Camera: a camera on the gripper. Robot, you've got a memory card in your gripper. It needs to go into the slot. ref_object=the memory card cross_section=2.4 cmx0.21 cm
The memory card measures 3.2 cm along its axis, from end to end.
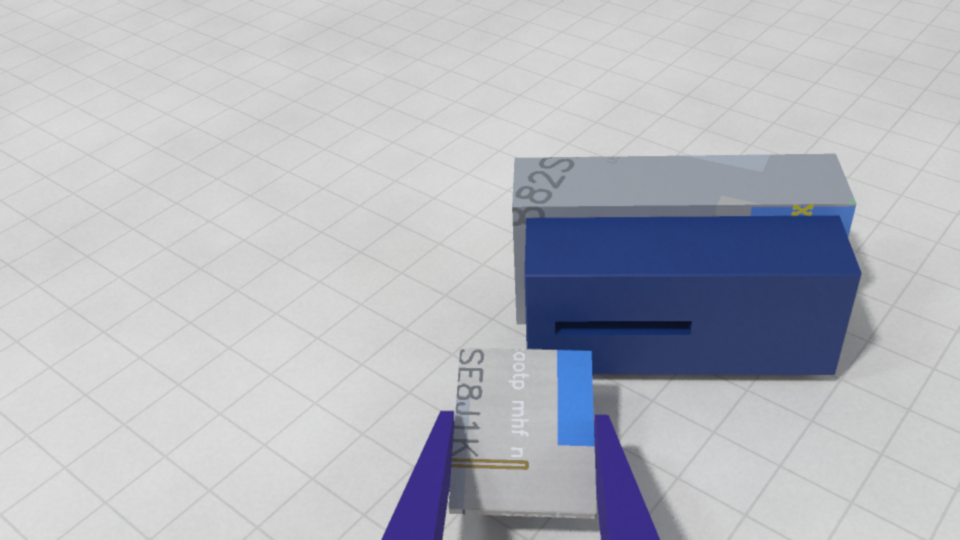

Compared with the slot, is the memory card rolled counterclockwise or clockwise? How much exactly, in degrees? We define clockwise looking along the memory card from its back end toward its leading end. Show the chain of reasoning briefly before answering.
Across its leading end, its midline runs from (460, 350) to (591, 353)
Matched to the slot, that would run from (460, 351) to (591, 352)
So it's rolled about 2° clockwise
So: Clockwise, 2°
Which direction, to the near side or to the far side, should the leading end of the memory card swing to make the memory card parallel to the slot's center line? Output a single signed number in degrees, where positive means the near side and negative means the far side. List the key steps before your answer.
Leading end at (525, 352)
30 mm back along its center line: (522, 502)
If it were straight, that would be at (521, 484)
The difference has a component of 20.7 px to the far side
At about 3.84 px/mm, that's 20.7 / 3.84 = 5.4 mm
Its back end leans asin(5.4 / 30) = 10° that way, so its leading end points to the near side
So: -10
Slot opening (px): (622, 328)
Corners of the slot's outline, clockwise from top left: (554, 321), (692, 321), (690, 335), (554, 334)
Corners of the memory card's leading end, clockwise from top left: (460, 347), (591, 350), (590, 356), (460, 353)
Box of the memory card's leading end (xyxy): [460, 347, 591, 356]
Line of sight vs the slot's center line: 44°
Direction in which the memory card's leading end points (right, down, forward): [0.05, -0.77, 0.64]
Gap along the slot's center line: 6.8 mm
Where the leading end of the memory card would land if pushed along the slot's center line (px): (526, 326)
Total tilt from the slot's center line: 10°
